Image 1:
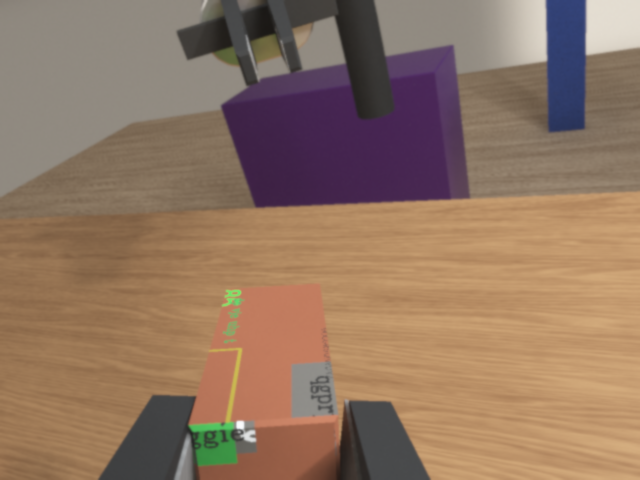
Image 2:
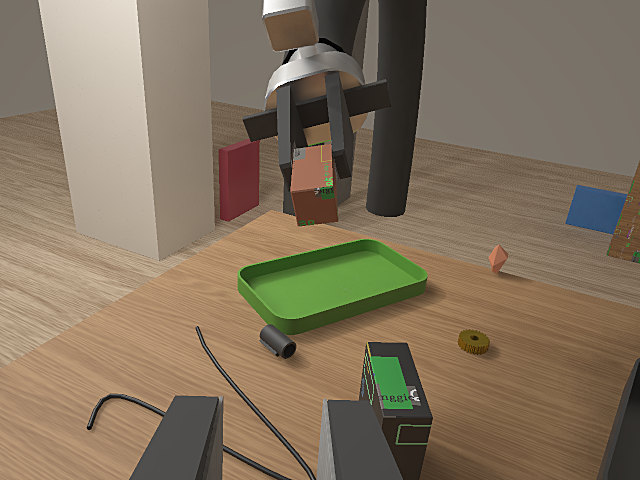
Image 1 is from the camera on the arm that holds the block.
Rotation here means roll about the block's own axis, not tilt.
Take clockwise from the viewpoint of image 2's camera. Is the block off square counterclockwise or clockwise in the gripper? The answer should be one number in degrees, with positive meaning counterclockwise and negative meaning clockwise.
-6

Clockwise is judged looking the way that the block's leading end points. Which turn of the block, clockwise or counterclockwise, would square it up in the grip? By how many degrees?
6° clockwise

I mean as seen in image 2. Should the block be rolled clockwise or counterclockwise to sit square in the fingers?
counterclockwise

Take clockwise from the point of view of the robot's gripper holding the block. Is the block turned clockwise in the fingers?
no
